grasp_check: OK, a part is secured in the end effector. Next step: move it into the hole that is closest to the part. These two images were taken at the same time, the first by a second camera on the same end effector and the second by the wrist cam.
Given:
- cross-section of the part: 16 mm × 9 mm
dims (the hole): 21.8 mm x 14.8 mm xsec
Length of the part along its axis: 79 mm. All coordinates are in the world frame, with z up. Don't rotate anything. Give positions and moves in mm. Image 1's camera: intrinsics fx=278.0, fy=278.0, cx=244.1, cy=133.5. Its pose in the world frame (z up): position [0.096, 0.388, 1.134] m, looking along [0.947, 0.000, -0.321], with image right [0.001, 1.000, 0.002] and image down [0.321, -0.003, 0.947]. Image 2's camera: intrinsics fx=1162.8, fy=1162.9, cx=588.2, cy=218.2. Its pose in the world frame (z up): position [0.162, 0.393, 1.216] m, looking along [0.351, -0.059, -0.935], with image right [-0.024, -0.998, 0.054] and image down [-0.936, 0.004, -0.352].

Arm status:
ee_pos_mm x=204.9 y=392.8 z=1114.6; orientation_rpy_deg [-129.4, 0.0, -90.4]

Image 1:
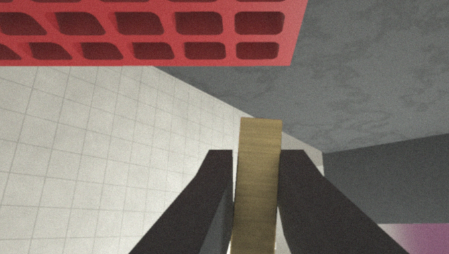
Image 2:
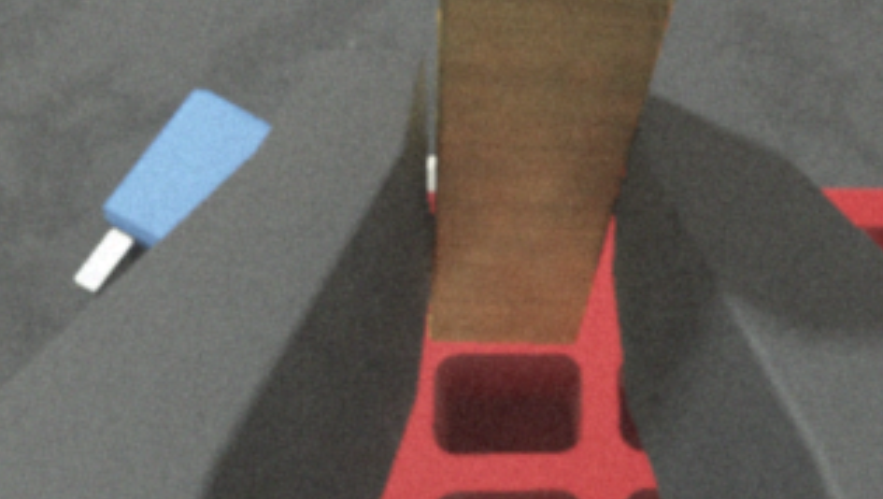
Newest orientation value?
[-129.4, 0.0, -90.4]

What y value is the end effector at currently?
392.8 mm

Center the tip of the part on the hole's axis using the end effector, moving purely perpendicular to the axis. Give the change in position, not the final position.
x=-1.4 y=0.0 z=0.0

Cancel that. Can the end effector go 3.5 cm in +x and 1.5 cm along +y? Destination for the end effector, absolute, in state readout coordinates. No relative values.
x=239.9 y=407.8 z=1114.6
